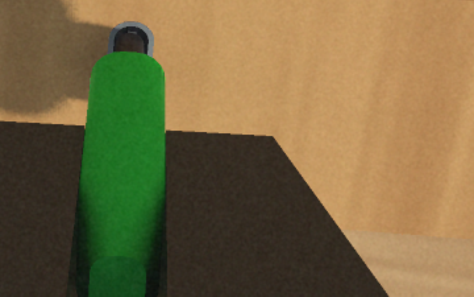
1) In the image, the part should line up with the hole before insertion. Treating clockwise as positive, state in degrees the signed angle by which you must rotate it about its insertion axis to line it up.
+2°
